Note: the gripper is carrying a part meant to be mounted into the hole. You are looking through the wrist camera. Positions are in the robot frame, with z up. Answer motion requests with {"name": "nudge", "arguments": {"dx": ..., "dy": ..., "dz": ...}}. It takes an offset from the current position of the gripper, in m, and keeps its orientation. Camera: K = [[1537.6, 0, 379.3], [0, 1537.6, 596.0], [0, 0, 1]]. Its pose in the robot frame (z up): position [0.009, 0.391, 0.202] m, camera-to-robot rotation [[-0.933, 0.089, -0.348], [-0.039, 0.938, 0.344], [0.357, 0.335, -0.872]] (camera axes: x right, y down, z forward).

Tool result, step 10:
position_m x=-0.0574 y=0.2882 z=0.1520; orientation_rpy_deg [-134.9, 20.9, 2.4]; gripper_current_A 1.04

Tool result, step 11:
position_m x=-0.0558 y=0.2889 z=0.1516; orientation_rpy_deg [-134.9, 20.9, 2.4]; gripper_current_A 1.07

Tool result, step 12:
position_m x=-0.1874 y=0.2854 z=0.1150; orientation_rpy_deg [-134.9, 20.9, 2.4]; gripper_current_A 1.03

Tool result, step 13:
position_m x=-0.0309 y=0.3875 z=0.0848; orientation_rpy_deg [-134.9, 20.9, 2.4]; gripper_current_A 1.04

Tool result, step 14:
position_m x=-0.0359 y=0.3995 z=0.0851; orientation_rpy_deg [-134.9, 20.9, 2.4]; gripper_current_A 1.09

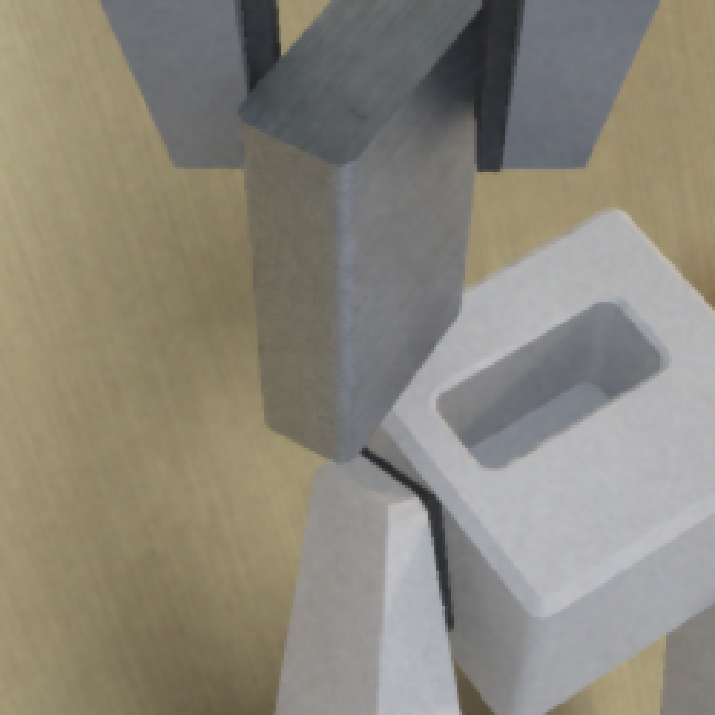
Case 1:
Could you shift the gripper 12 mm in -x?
{"name": "nudge", "arguments": {"dx": -0.0120, "dy": 0.0000, "dz": 0.0000}}

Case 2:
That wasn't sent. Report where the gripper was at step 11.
x=-0.0558 y=0.2889 z=0.1516

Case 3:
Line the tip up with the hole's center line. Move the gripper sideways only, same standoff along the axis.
{"name": "nudge", "arguments": {"dx": -0.0177, "dy": -0.0030, "dz": 0.0044}}
